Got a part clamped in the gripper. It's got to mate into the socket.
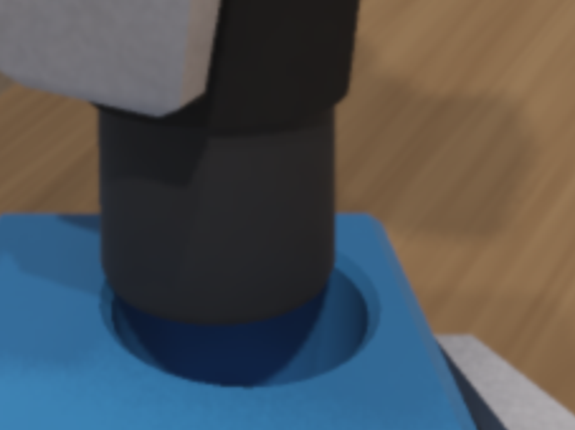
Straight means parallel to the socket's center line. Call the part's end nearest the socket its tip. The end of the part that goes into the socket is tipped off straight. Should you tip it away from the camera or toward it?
away

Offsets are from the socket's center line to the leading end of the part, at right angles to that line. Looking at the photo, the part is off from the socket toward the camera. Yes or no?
No

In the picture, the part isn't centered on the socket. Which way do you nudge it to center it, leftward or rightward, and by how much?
Rightward, 1.7 mm

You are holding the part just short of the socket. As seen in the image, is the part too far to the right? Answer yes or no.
No
